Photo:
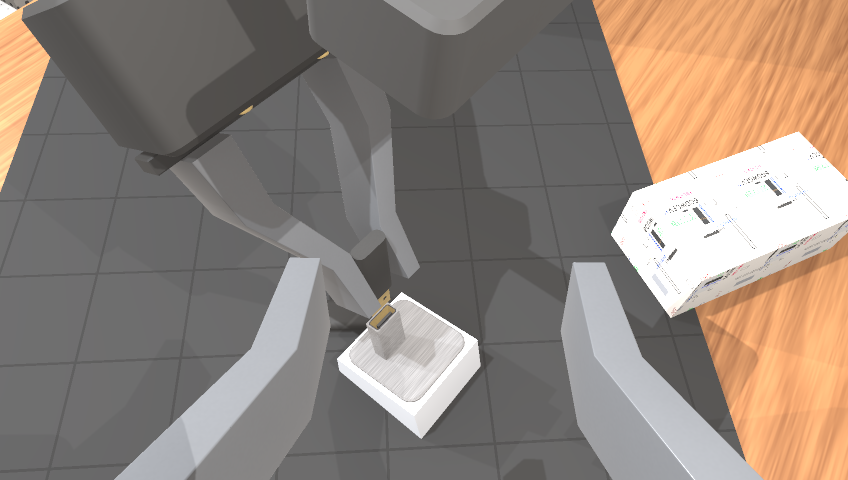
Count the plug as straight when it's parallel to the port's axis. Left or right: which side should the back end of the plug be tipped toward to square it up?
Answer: Left
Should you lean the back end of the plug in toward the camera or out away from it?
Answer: away
